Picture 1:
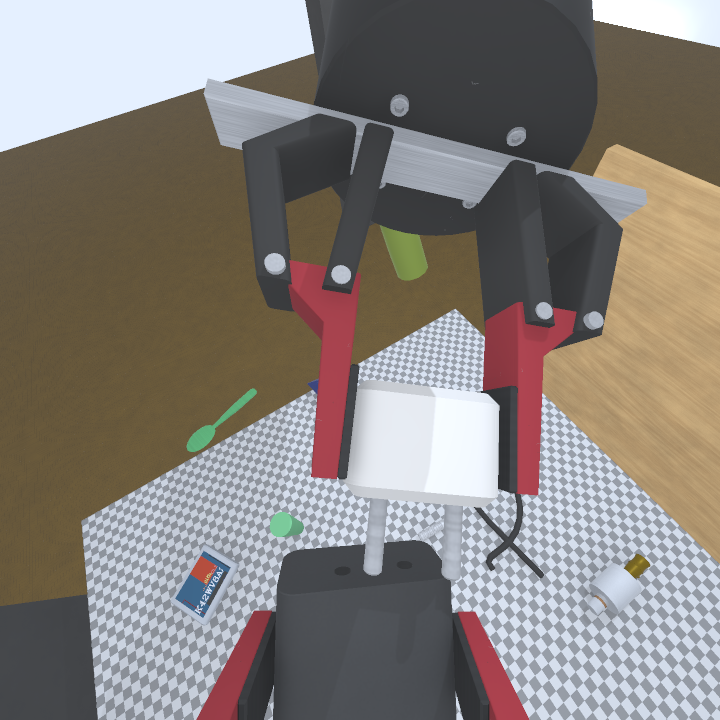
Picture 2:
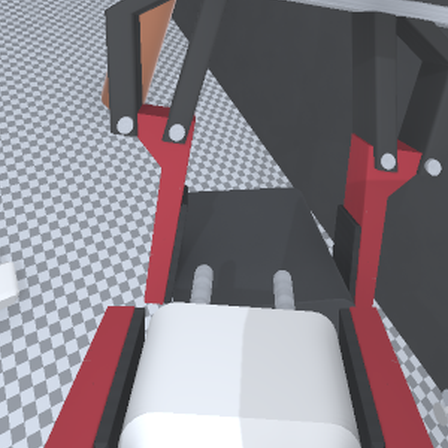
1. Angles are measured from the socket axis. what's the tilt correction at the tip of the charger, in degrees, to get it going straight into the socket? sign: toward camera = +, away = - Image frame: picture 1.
-5°

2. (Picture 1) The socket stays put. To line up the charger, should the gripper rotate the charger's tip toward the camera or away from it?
Rotate the tip 5° away from the camera.

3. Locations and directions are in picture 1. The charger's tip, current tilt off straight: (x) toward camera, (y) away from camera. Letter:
x

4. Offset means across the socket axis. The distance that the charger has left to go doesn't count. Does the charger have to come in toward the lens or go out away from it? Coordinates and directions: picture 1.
out

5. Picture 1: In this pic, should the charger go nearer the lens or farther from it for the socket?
Farther

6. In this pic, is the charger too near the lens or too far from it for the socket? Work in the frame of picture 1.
Too near

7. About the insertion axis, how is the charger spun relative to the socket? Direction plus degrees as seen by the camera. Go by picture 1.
CW 3°

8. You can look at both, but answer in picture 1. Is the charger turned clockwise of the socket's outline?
Yes.

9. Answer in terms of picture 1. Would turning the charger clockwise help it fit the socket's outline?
No.

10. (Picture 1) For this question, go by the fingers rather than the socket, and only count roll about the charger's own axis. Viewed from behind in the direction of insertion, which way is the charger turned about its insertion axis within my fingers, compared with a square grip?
Clockwise

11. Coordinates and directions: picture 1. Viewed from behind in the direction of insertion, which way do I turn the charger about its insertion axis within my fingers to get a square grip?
Anticlockwise

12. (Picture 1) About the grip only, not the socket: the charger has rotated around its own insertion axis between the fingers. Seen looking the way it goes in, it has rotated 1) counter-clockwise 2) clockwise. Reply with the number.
2

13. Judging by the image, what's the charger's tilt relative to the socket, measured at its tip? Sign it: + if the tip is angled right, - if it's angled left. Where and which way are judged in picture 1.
-6°

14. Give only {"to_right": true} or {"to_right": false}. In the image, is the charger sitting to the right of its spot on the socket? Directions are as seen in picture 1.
{"to_right": true}

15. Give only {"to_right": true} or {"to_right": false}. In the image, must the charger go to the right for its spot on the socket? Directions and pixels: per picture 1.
{"to_right": false}

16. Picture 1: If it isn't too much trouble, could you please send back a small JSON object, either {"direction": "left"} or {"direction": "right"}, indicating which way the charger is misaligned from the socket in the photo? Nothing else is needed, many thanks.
{"direction": "right"}
